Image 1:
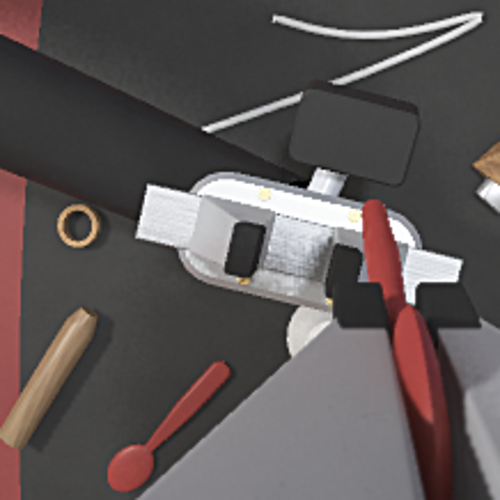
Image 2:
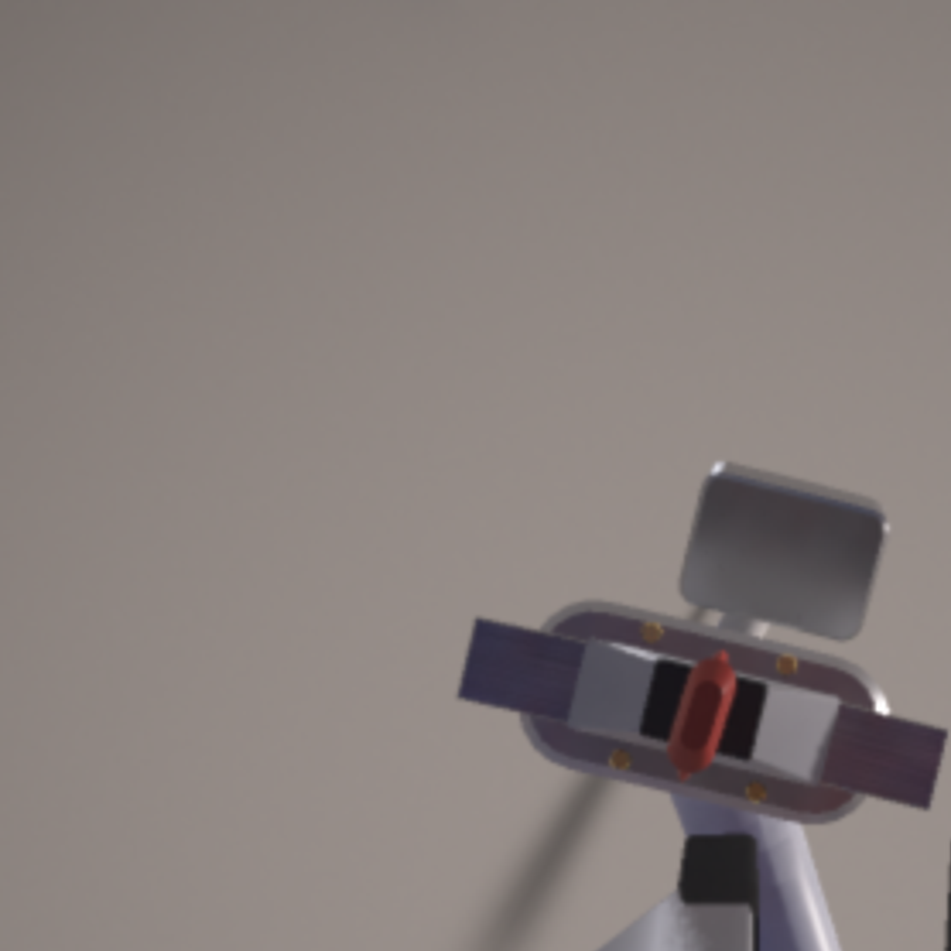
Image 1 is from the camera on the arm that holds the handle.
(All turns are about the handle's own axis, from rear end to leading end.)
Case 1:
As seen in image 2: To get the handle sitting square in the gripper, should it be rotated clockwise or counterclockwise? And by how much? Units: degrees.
Counterclockwise, 4°

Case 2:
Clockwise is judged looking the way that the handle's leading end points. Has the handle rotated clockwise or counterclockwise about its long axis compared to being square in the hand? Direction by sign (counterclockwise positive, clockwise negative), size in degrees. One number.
4
